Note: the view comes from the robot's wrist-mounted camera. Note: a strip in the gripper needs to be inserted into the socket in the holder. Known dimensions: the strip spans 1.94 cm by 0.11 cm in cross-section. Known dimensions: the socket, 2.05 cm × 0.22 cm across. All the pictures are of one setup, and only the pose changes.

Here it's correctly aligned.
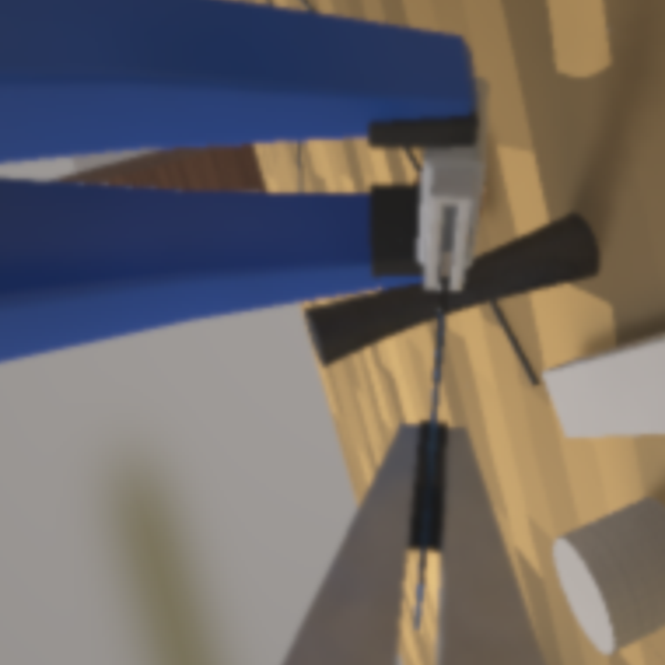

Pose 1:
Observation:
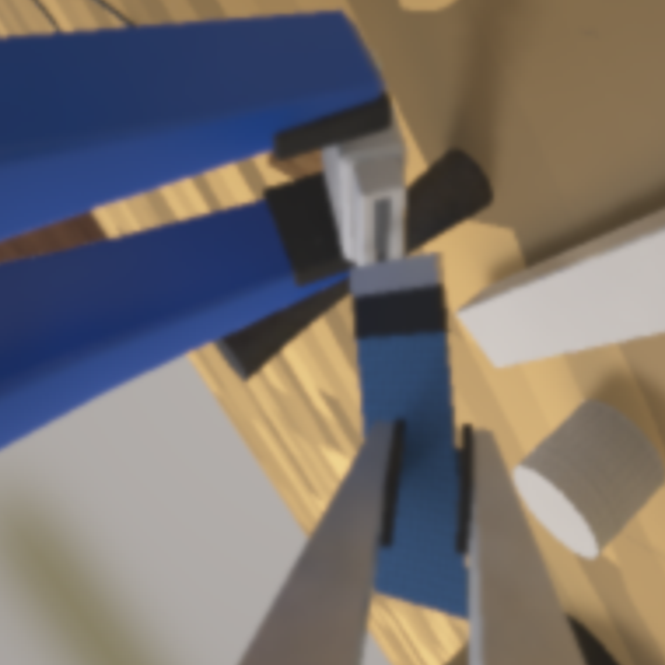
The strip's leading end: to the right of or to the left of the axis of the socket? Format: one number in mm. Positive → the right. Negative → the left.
+0.6
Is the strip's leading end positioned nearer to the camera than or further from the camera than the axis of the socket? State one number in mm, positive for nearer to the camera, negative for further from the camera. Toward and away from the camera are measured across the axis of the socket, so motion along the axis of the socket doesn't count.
+3.1
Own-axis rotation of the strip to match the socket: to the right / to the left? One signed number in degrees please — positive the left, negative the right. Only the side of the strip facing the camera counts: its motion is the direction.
+31
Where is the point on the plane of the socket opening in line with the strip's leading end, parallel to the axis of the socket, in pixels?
(384, 228)

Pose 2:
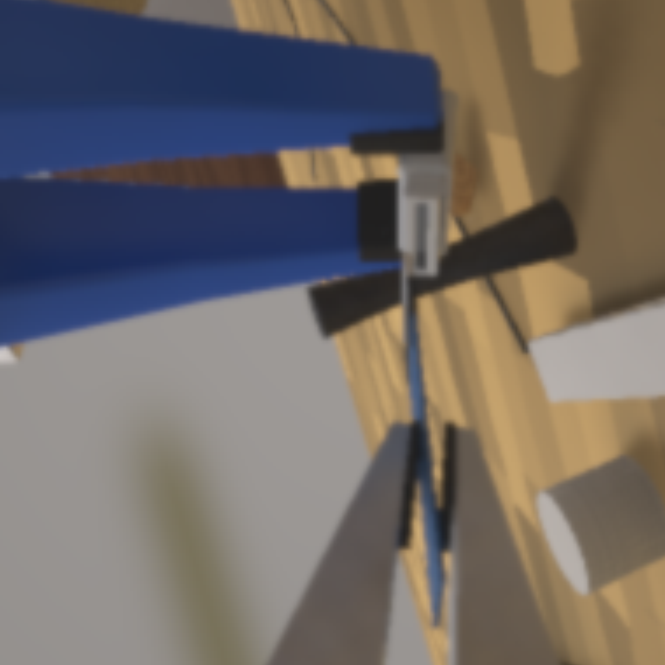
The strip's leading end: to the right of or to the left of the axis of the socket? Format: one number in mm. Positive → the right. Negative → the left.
-1.5
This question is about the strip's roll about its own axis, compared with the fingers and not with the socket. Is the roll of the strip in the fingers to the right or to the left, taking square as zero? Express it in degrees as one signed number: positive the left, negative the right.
0
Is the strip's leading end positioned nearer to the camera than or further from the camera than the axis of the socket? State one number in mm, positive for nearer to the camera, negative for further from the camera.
+16.8
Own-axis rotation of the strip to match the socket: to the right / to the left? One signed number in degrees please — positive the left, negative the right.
+1
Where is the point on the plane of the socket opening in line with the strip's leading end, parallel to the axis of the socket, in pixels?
(418, 180)

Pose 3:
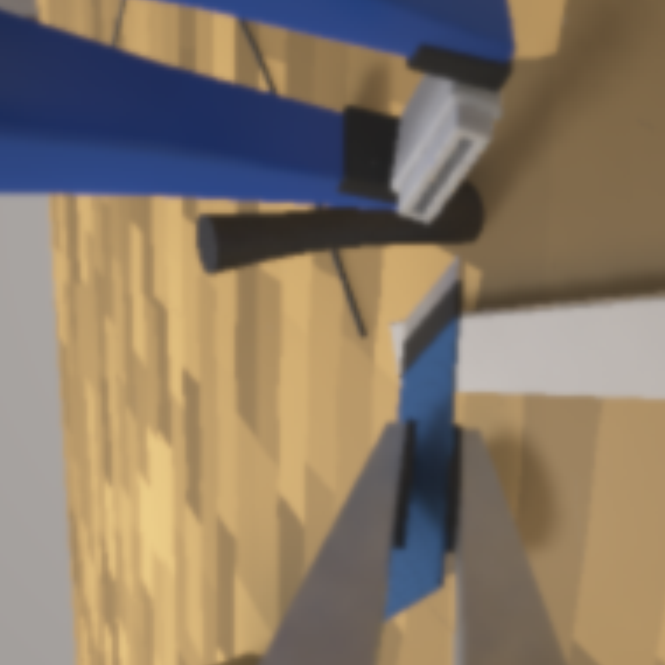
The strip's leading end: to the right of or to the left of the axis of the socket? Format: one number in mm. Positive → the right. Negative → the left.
+0.3
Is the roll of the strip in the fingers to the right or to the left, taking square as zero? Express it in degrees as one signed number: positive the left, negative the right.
-21
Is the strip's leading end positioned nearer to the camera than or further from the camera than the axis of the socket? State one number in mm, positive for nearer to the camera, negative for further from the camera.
-0.2
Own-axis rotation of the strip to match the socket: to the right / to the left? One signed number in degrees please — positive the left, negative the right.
0
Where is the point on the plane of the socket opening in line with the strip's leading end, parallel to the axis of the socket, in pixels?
(443, 179)

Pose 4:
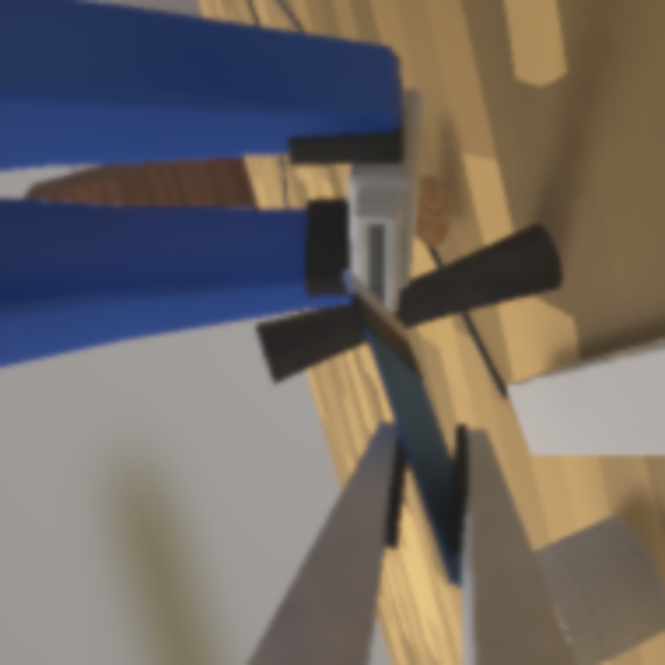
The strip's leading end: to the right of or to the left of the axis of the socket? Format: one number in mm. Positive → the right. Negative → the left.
+0.3
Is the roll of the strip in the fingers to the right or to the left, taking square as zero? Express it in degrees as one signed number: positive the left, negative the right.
+25
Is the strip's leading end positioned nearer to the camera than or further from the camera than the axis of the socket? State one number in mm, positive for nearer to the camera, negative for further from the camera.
-3.9
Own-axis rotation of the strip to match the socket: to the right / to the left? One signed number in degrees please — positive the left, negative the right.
-25
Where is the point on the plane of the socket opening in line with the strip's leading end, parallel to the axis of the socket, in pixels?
(376, 283)

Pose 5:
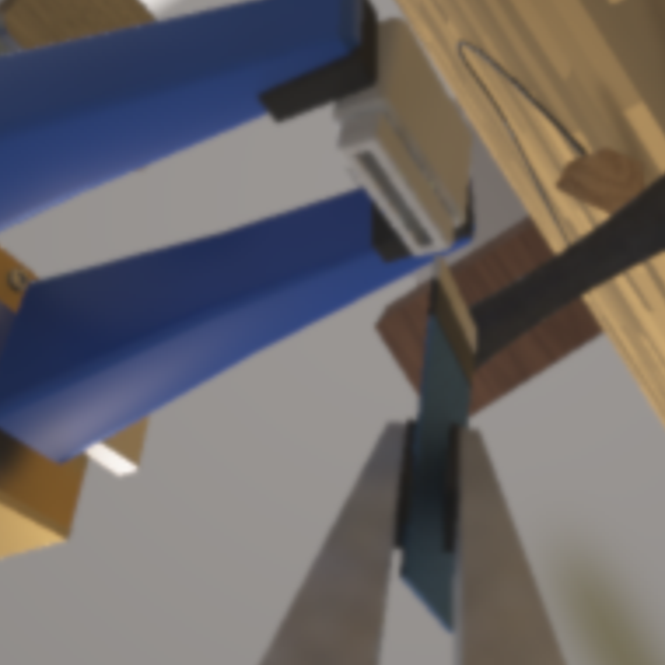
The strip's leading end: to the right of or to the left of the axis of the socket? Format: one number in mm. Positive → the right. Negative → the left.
+10.0
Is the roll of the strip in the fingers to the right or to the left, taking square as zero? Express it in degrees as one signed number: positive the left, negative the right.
+19
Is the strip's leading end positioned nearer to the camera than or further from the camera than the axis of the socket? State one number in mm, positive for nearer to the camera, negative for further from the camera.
-14.2
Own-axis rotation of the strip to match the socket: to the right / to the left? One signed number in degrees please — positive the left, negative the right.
+8
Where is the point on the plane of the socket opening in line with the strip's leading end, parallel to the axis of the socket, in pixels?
(458, 271)

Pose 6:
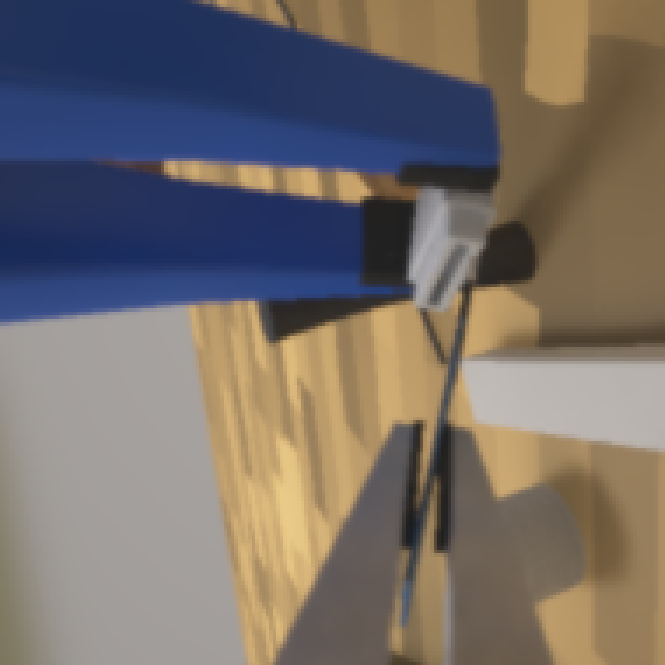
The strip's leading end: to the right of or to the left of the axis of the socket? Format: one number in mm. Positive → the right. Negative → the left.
+3.5
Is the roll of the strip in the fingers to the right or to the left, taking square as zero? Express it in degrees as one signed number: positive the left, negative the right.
0
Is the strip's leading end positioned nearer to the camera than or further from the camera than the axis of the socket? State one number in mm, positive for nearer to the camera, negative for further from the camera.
+13.4
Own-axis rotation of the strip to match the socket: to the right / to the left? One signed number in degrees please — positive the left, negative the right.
-12
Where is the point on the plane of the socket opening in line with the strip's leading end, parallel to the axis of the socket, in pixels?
(473, 234)

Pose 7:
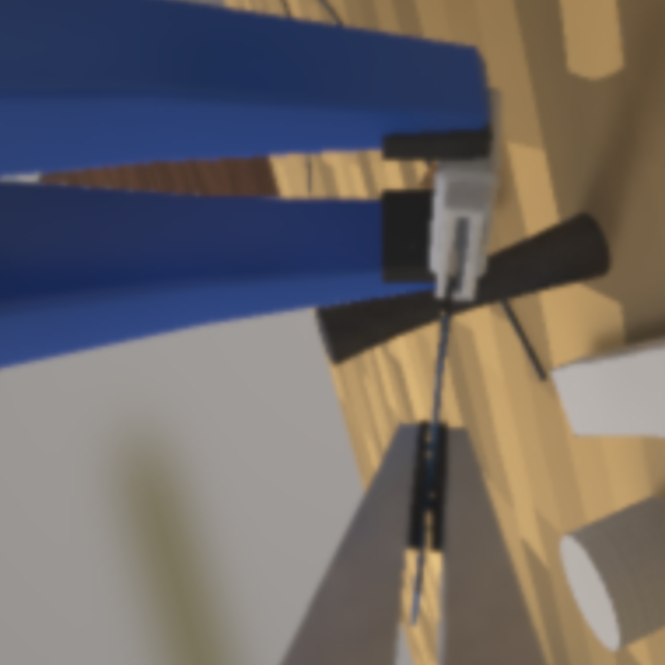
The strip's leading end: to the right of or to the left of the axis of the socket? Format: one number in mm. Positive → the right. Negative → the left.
-1.3
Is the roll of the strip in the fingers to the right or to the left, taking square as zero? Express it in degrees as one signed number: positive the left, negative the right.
-1
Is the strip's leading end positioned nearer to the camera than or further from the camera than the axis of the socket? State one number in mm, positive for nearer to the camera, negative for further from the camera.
+2.6
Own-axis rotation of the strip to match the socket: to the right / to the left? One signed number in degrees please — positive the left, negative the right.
+1
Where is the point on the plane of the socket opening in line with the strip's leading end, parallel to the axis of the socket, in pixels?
(452, 247)
